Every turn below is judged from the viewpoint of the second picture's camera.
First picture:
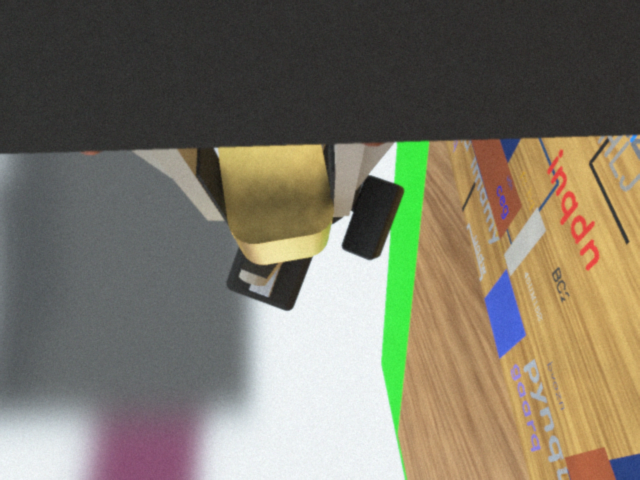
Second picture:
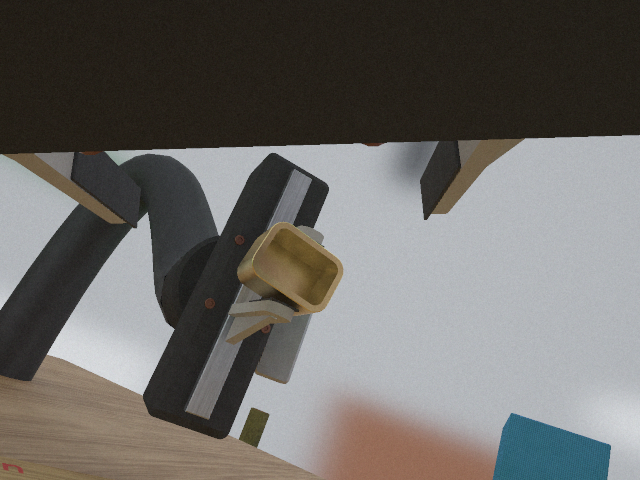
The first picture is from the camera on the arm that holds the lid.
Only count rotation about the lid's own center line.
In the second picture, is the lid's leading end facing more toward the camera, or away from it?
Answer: toward
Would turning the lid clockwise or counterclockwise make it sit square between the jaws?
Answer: counterclockwise
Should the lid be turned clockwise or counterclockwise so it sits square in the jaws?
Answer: counterclockwise
